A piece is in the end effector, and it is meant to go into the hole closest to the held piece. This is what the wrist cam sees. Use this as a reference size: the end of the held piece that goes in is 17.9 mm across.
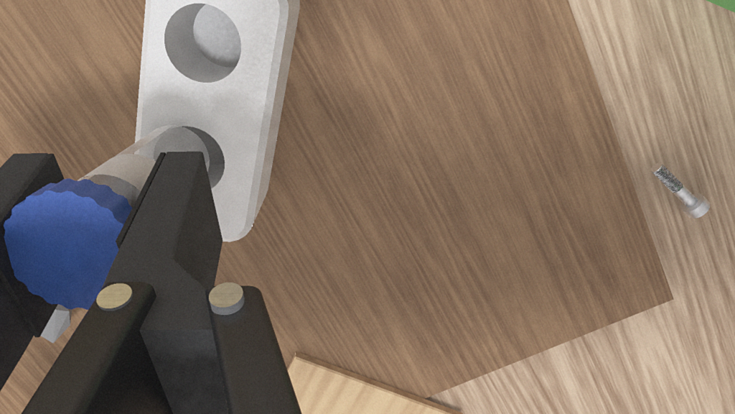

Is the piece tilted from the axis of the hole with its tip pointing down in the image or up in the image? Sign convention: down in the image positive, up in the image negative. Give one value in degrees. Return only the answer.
1.6
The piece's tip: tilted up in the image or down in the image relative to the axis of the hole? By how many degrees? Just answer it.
Down, 1.6 degrees
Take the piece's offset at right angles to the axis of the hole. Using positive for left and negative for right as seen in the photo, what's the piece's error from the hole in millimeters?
+2.7 mm
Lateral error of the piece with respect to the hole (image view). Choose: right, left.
Left
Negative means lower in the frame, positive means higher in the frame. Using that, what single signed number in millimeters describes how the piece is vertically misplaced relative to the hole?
+1.5 mm
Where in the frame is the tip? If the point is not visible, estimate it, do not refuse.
[176, 157]
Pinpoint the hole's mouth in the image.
[189, 160]
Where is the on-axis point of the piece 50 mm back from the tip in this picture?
[92, 232]
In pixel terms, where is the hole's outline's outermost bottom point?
[193, 193]
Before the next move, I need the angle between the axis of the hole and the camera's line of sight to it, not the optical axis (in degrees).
24.5 degrees
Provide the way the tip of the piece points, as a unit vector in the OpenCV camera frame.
[0.00, -0.36, 0.93]
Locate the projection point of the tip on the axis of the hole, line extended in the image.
[187, 162]
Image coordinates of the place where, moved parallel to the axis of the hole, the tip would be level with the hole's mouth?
[178, 155]
